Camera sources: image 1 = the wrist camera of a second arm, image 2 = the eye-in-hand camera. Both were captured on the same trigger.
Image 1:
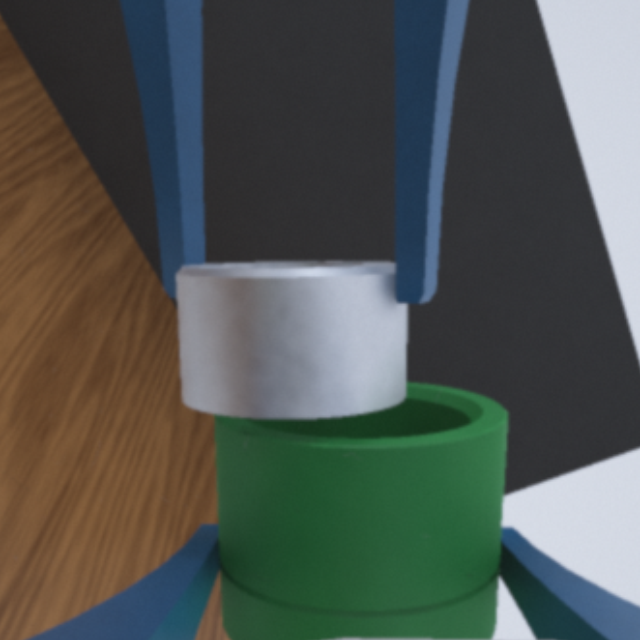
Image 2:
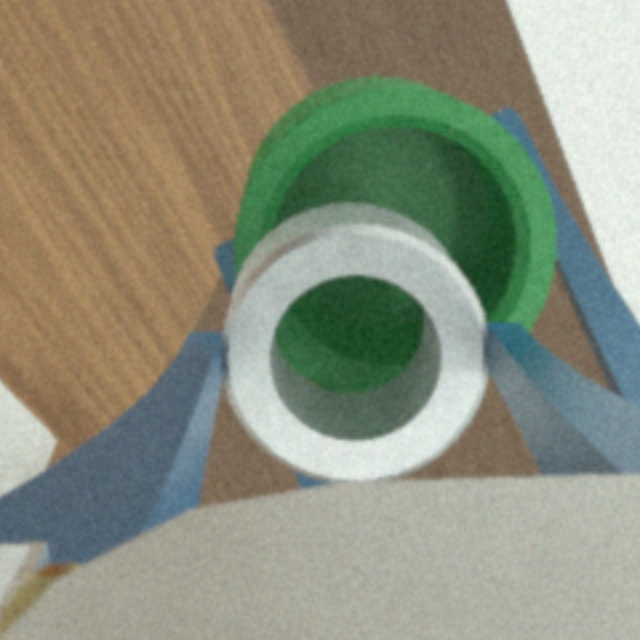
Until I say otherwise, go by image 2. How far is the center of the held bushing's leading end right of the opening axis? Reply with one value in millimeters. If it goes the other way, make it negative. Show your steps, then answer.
Leading end at (348, 320), opening at (395, 250)
Gap along the axis ≈ 3.6 mm
Pushed straight in, it lands at (347, 315)
Its miss has a component of 46.8 px left
Scale that way ≈ 6.17 px/mm
Offset = 46.8 / 6.17 = 7.6 mm
=> -7.6

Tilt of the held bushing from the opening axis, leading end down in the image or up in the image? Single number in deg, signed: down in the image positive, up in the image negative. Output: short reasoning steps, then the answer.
Leading end at (348, 320)
20 mm back along its center line: (354, 355)
If it were straight, that would be at (356, 357)
The difference has a component of 2.0 px up in the image
At about 6.76 px/mm, that's 2.0 / 6.76 = 0.3 mm
Its rear end leans asin(0.3 / 20) = 1° that way, so its leading end points down in the image
=> 1

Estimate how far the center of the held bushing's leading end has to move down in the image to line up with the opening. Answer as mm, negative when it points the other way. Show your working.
Leading end at (348, 320), opening at (395, 250)
Gap along the axis ≈ 3.6 mm
Pushed straight in, it lands at (347, 315)
Its miss has a component of 64.4 px down in the image
Scale that way ≈ 6.01 px/mm
Offset = 64.4 / 6.01 = 10.7 mm
=> -10.7
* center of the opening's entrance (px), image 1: (359, 407)
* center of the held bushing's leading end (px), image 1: (294, 394)
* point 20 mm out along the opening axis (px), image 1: (360, 295)
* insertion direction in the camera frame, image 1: [0.01, 0.97, 0.25]
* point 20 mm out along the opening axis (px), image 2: (408, 278)
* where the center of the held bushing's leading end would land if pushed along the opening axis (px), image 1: (294, 415)
